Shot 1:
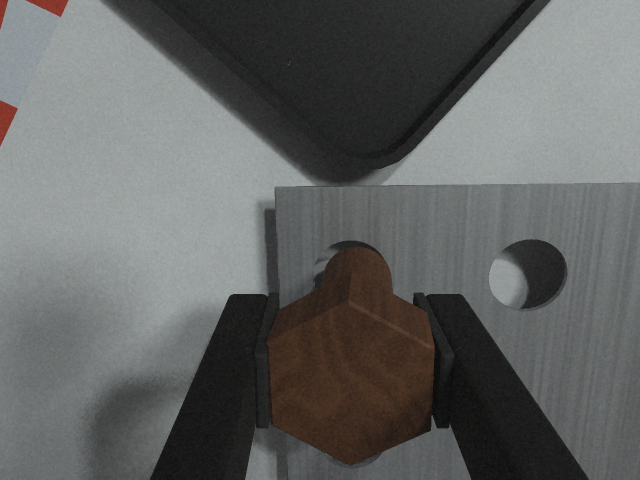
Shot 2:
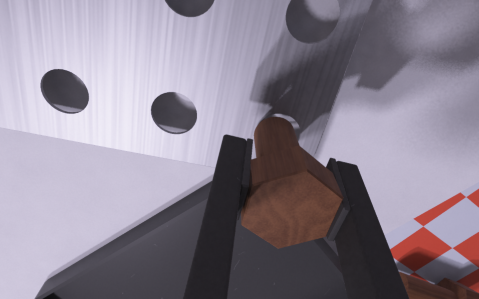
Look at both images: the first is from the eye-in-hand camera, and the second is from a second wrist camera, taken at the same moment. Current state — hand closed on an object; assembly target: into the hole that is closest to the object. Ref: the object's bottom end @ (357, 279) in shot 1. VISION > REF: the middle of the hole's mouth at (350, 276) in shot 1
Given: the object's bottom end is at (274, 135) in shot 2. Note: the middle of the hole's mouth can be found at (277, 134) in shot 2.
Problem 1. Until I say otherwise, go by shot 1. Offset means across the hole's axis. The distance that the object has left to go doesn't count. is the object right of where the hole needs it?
yes

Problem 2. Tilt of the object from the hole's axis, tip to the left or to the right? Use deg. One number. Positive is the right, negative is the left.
+3

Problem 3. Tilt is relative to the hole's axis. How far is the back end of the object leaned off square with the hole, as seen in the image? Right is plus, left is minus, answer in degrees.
-3°

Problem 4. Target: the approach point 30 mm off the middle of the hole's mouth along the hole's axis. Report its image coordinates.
(352, 330)

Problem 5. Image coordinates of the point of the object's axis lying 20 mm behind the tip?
(354, 314)

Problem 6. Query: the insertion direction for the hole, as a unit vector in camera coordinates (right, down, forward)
[0.04, -0.29, 0.96]

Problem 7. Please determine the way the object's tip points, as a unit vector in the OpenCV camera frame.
[0.09, -0.30, 0.95]

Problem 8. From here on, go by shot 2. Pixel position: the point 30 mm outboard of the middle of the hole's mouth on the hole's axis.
(283, 175)

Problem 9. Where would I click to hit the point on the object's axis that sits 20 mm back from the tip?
(280, 161)

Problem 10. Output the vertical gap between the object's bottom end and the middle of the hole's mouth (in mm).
1.6

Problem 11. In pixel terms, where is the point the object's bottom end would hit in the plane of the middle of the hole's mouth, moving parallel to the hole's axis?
(274, 133)

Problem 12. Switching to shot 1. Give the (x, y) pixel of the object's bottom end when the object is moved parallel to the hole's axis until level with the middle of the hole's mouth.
(357, 277)

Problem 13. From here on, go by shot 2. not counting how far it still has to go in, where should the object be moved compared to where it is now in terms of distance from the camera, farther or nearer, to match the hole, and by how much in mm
farther, 0.7 mm

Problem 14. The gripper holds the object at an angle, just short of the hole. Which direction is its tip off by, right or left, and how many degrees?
Left, 3 degrees
